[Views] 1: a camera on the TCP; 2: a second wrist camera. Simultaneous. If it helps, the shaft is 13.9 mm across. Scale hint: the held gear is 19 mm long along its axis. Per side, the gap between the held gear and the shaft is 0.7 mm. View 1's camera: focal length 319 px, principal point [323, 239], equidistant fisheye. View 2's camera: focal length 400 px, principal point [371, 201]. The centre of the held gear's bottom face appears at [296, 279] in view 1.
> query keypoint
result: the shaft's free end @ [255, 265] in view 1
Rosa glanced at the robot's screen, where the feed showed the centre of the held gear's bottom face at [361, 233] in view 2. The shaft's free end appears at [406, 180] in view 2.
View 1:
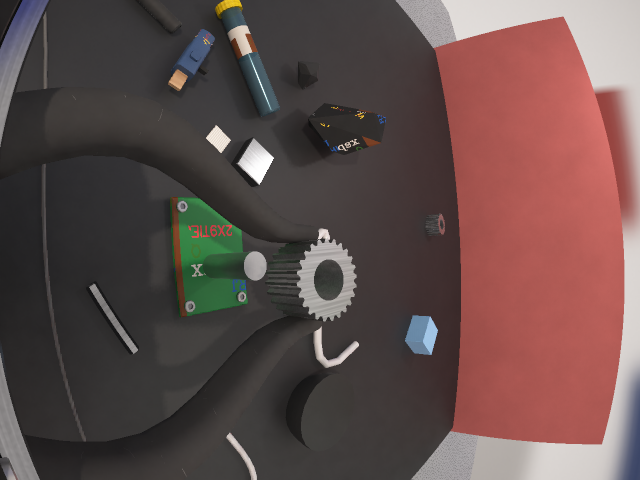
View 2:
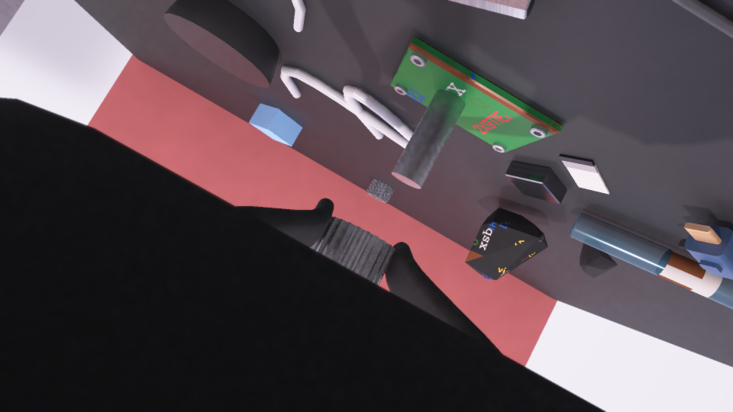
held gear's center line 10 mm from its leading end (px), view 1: [312, 279]
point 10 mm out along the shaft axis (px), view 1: [269, 265]
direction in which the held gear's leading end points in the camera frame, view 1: [-0.69, 0.08, 0.72]
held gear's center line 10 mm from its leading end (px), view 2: [350, 255]
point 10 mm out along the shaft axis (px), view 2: [394, 201]
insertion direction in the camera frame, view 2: [0.48, -0.87, 0.09]
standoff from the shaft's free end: 28 mm
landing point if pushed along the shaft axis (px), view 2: [394, 173]
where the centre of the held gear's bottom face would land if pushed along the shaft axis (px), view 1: [254, 278]
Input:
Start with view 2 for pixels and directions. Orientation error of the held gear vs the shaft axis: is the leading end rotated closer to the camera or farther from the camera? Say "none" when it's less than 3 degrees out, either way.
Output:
farther
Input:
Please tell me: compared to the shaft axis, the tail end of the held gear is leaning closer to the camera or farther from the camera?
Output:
closer
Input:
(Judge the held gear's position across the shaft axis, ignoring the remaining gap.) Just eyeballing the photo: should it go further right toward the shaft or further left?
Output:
It should go further right.
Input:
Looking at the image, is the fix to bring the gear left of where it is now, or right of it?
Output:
The fix is to bring it right.
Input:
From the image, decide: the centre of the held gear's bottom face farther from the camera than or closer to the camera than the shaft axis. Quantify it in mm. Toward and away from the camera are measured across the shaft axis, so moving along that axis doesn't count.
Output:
2 mm closer
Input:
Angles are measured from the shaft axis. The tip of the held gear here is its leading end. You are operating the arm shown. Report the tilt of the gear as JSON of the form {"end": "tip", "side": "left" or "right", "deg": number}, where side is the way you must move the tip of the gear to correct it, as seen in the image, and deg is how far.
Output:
{"end": "tip", "side": "right", "deg": 2}
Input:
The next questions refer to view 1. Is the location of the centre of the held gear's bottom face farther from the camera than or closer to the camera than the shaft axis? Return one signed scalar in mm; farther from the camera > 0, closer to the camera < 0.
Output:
-1
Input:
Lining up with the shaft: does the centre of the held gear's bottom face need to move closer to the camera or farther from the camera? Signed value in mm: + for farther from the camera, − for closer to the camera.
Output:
1
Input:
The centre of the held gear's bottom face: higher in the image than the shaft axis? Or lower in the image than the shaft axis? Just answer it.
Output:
lower
